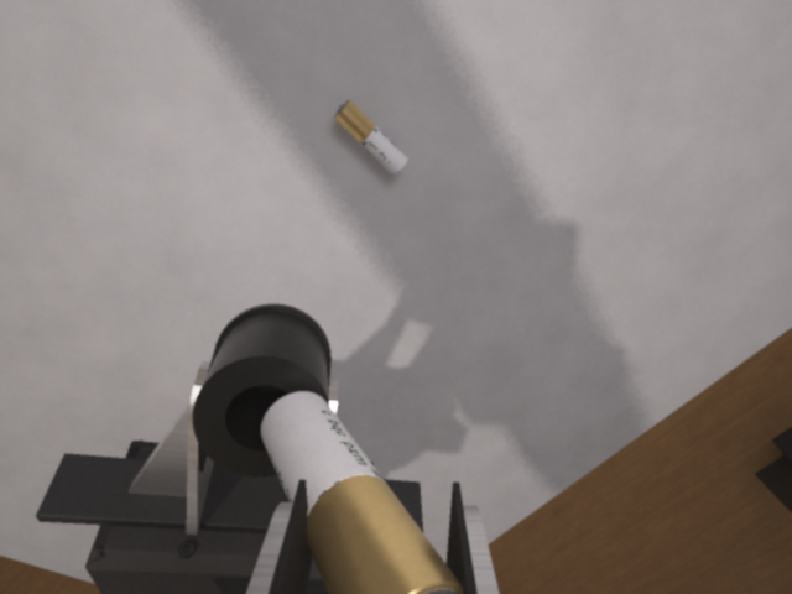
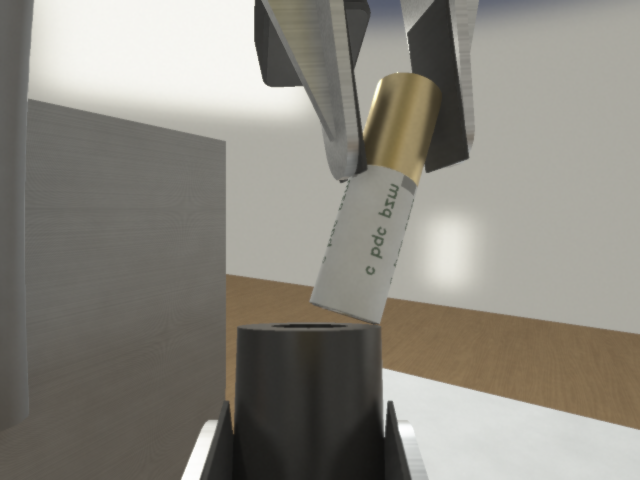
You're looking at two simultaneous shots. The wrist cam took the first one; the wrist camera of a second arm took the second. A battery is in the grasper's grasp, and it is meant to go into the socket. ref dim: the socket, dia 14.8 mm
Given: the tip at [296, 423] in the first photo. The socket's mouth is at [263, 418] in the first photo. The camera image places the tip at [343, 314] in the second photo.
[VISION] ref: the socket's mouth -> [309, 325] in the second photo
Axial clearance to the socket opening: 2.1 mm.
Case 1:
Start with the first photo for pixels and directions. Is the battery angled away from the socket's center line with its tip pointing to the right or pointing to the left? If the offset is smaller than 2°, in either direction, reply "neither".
left
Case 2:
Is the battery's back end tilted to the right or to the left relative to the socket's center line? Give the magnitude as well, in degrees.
18° right
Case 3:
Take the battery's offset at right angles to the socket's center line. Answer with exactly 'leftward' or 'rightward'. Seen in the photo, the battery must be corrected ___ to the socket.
leftward
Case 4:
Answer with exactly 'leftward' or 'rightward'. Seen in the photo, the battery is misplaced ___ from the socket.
rightward
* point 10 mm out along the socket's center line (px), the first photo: [258, 445]
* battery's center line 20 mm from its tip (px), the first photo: [330, 482]
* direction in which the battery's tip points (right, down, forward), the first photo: [-0.46, -0.27, 0.85]
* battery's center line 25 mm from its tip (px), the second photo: [378, 197]
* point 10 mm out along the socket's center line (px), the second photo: [309, 273]
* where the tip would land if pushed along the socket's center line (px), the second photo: [343, 325]
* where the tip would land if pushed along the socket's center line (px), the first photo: [296, 418]
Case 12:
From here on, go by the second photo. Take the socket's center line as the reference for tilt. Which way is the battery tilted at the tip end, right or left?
Left
